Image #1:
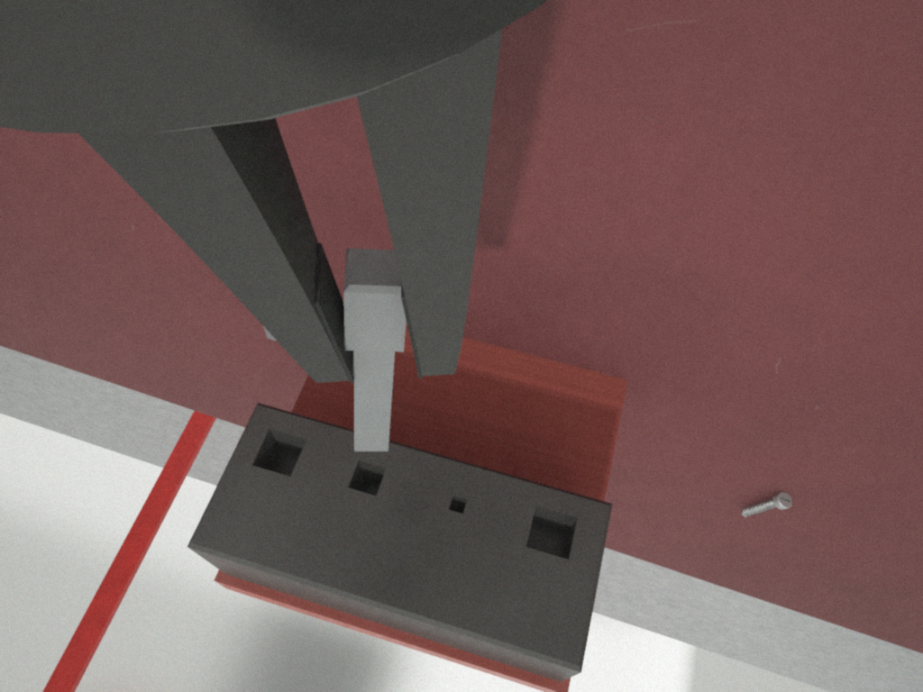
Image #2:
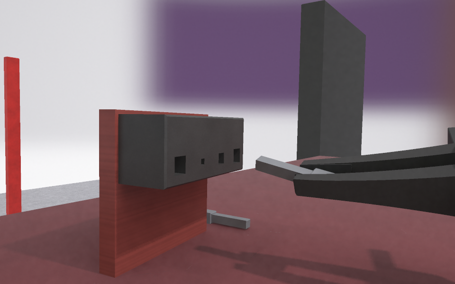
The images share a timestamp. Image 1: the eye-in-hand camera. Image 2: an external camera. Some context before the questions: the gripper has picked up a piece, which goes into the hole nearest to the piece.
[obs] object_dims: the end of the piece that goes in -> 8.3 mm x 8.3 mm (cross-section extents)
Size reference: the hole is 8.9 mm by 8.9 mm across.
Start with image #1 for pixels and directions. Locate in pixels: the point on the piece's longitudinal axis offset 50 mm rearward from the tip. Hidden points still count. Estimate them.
[375, 303]
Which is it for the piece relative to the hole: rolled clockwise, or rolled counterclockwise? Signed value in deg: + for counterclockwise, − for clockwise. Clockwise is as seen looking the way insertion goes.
20
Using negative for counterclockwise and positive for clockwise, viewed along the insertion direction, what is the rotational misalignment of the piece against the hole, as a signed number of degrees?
-20°
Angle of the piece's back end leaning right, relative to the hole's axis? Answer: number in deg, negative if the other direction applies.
9
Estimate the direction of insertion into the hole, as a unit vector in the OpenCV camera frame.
[-0.02, 0.50, 0.87]
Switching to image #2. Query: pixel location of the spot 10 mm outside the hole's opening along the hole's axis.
[232, 159]
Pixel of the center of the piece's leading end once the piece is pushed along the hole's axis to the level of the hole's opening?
[218, 159]
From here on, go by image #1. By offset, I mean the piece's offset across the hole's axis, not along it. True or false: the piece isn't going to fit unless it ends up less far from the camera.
False
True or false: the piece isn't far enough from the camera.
True
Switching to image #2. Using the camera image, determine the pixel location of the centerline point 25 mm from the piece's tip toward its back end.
[288, 171]
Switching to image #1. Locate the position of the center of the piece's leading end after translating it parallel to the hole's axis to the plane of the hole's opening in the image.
[382, 481]
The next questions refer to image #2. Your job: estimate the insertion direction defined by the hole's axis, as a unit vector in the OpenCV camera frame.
[-0.89, -0.04, 0.46]
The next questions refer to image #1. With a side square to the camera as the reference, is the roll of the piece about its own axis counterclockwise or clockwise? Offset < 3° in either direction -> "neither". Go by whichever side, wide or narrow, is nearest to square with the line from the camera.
neither
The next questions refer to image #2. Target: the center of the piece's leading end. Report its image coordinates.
[257, 162]
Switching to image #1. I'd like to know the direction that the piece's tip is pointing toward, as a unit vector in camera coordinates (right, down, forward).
[-0.12, 0.64, 0.76]
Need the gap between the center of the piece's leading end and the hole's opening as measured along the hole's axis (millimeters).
34 mm
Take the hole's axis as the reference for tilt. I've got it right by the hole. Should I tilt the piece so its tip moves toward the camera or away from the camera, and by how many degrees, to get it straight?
Tip away from the camera, 7°
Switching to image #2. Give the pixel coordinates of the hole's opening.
[221, 158]
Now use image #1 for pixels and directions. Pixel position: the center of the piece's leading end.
[371, 437]
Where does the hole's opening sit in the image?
[367, 477]
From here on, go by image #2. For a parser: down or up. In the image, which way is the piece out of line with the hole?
down
